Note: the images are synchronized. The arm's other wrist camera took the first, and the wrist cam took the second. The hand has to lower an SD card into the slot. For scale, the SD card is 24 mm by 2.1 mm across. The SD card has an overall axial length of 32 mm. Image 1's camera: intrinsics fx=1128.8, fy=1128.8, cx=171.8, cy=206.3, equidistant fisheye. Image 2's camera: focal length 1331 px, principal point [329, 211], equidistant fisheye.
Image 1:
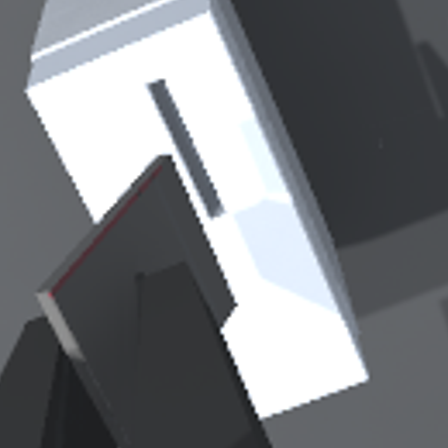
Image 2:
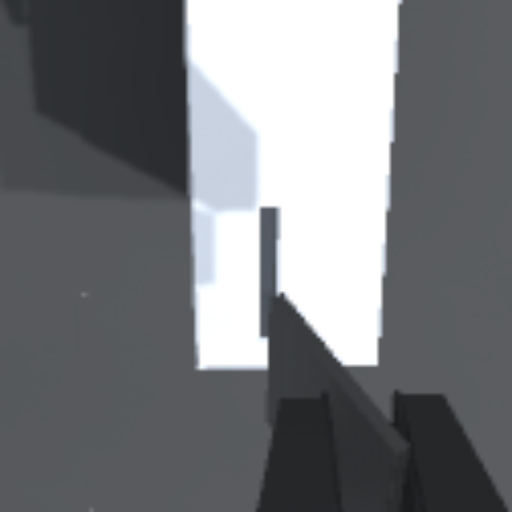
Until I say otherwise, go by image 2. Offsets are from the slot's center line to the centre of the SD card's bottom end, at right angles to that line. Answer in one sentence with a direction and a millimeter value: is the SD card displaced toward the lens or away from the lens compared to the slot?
It is displaced 1.7 mm toward the lens.

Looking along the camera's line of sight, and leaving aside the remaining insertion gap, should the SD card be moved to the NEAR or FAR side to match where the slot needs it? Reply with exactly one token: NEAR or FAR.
FAR

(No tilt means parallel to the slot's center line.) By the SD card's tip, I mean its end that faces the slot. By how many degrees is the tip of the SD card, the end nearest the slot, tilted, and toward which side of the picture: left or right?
26° to the left

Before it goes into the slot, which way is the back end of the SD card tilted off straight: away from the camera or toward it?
The back end is tilted 6° away from the camera.

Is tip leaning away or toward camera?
toward

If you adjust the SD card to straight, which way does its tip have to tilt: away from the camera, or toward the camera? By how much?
Away from the camera, 6 degrees
